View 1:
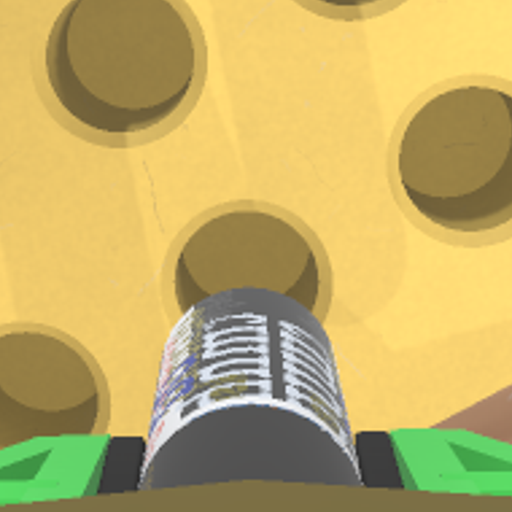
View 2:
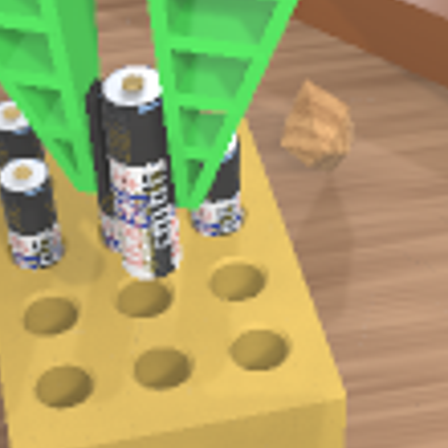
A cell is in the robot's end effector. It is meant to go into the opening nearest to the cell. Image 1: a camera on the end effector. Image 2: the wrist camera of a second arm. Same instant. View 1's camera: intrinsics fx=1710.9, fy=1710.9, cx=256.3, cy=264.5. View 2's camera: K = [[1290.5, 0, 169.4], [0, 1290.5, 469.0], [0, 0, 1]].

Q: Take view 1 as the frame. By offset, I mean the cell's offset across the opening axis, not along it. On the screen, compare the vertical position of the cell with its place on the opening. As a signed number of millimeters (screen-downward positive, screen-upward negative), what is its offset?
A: -0.8 mm

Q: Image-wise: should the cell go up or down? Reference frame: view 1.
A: Down
